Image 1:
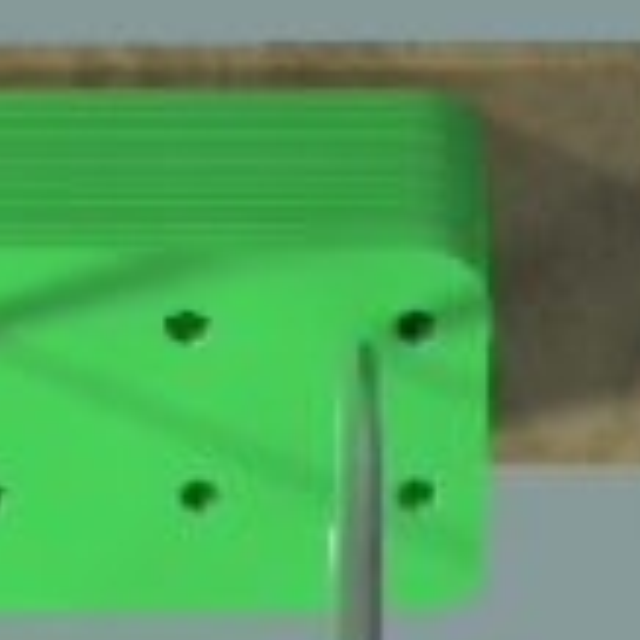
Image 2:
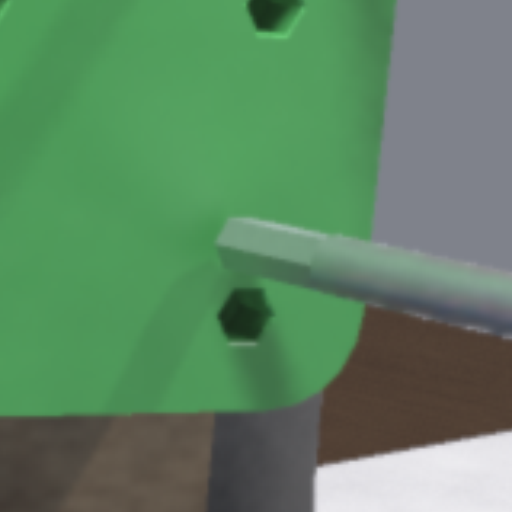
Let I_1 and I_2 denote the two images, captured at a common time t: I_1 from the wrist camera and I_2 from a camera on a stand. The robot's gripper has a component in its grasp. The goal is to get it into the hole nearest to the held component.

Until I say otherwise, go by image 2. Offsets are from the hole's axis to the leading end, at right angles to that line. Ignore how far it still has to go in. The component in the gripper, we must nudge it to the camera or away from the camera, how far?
Away from the camera, 4.3 mm.
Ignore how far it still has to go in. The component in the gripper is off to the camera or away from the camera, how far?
To the camera, 4.3 mm.
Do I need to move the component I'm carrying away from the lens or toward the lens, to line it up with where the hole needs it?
I need to move it away from the lens.
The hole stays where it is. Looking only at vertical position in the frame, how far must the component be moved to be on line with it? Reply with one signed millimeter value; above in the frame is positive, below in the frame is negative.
-4.9 mm
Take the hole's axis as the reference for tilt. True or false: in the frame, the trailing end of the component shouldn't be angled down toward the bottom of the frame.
False
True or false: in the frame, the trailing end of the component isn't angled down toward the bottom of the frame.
True
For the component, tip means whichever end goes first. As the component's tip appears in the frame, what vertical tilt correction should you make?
Tip tilted up
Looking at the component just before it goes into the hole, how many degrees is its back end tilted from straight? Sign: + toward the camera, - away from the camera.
-15°
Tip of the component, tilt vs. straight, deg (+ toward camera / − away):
15°
